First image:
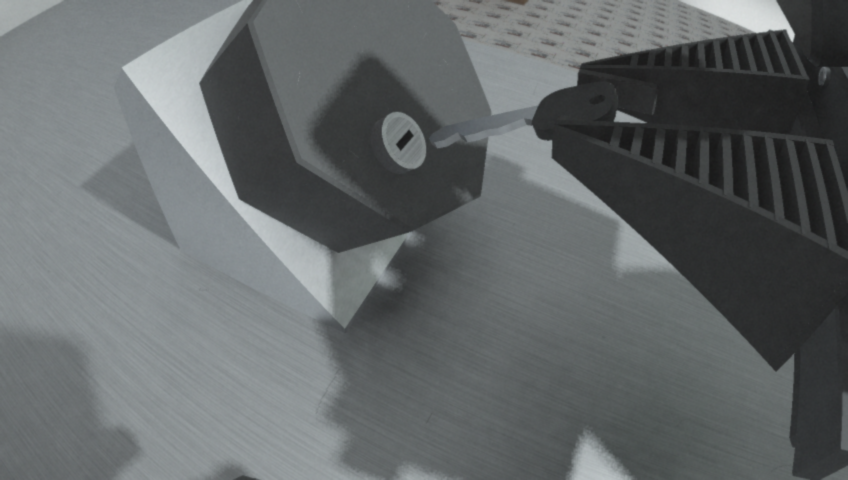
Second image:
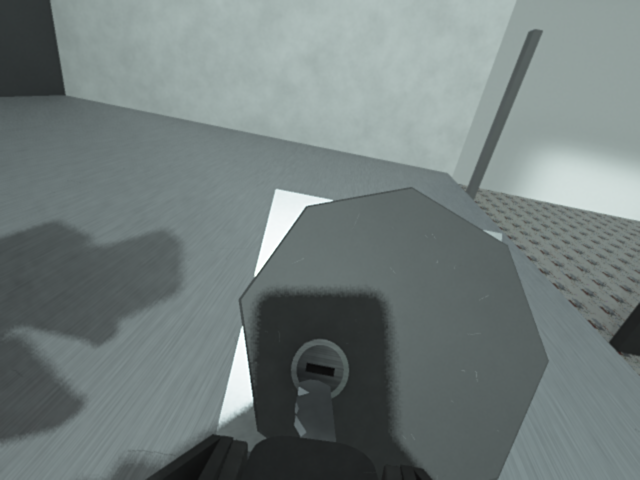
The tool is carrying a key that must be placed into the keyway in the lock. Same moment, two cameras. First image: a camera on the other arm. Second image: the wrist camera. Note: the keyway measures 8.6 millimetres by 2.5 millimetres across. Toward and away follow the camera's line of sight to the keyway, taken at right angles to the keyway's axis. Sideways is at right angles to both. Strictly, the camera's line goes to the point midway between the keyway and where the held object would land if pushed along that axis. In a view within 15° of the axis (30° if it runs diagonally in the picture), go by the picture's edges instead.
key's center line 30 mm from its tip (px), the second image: (312, 445)
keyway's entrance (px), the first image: (404, 140)
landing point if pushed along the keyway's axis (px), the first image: (407, 150)
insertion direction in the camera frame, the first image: [-0.71, 0.19, 0.68]
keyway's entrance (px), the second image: (320, 369)
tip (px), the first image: (432, 139)
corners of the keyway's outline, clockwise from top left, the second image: (306, 362), (335, 368), (333, 376), (305, 371)
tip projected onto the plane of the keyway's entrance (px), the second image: (313, 378)
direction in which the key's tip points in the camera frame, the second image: [-0.01, 0.09, 1.00]
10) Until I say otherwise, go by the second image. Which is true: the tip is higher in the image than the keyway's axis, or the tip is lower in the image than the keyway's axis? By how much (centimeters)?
lower, 0.23 cm
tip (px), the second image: (314, 383)
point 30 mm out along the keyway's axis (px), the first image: (489, 100)
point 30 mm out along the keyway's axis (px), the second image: (326, 389)
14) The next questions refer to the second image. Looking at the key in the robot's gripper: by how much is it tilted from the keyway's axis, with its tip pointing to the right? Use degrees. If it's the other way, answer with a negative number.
2
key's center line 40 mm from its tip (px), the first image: (574, 109)
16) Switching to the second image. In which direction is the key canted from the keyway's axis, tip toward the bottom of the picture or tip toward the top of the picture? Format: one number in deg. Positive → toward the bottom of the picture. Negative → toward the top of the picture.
-9
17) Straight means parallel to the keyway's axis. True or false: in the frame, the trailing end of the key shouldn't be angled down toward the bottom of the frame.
True
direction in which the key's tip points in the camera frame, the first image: [-0.79, 0.06, 0.60]
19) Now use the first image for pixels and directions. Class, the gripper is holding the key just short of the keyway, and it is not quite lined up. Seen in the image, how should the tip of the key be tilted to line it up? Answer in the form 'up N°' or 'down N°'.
down 9°
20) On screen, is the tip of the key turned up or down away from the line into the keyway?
up
